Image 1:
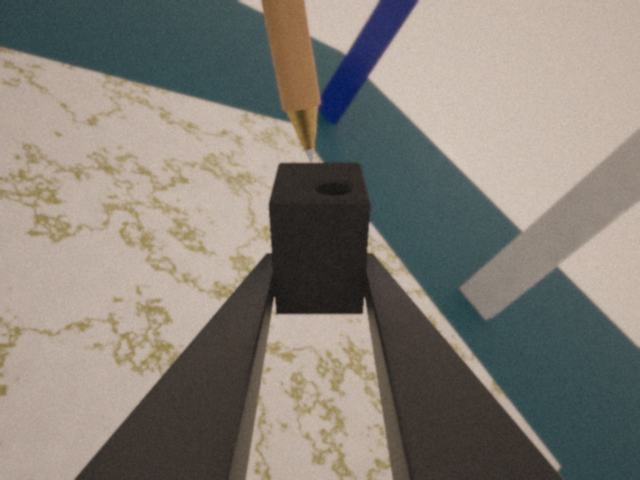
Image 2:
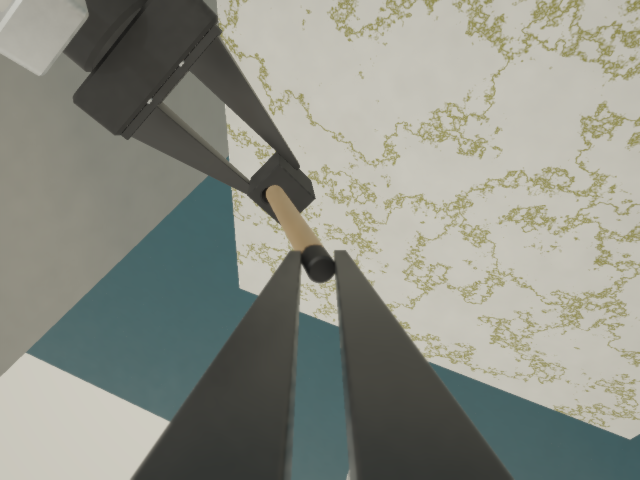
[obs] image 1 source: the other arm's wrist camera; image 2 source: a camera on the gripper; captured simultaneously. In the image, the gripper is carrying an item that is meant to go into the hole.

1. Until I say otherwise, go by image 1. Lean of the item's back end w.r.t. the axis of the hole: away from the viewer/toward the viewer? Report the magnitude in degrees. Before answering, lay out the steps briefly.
Leading end at (311, 161)
30 mm back along its center line: (293, 62)
If it were straight, that would be at (310, 61)
The difference has a component of 0.8 px away from the viewer
At about 0.49 px/mm, that's 0.8 / 0.49 = 1.6 mm
Its back end leans asin(1.6 / 30) = 3° that way, so its leading end points toward the viewer
=> Away, 3°
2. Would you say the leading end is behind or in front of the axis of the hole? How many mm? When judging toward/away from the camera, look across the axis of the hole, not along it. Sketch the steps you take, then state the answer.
Image 1: leading end at (311, 161), hole at (333, 186)
Image 2: leading end at (271, 188), hole at (270, 195)
Let g be the gap along the axis, d the offset away from image 1's camera, and s the offset to the right in image 1
s ≈ -7.5 mm
In image 1 it looks 8.1 mm out along the axis: 0.92 g + 0.39 d + 0.01 s = 8.1
In image 2 it looks 0.3 mm across the axis (right is positive): 0.76 d - 0.66 s = 0.3
Solving: g = 11.5 mm, d = -6.1 mm
=> In front, 6.1 mm
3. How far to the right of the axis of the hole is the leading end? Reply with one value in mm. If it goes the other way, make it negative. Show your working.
Leading end at (311, 161), hole at (333, 186)
Gap along the axis ≈ 11.5 mm
Pushed straight in, it lands at (311, 193)
Its miss has a component of 21.7 px to the left
Scale that way ≈ 2.9 px/mm
Offset = 21.7 / 2.9 = 7.5 mm
=> -7.5
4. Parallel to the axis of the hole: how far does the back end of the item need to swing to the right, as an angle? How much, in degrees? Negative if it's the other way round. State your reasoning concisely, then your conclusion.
Leading end at (311, 161)
30 mm back along its center line: (293, 62)
If it were straight, that would be at (310, 61)
The difference has a component of 16.9 px to the left
At about 3.45 px/mm, that's 16.9 / 3.45 = 4.9 mm
Its back end leans asin(4.9 / 30) = 9° that way, so its leading end points to the right
=> 9
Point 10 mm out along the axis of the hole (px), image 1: (334, 159)
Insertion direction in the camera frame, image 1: [0.00, 0.86, 0.51]
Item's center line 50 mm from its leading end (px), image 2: (283, 207)
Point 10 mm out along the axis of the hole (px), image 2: (270, 200)
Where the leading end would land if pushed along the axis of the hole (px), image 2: (271, 183)
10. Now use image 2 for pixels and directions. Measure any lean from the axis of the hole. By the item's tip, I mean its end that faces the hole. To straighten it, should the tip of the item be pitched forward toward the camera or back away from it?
The tip should be pitched forward toward the camera.
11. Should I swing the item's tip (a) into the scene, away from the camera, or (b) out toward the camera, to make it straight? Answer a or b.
b
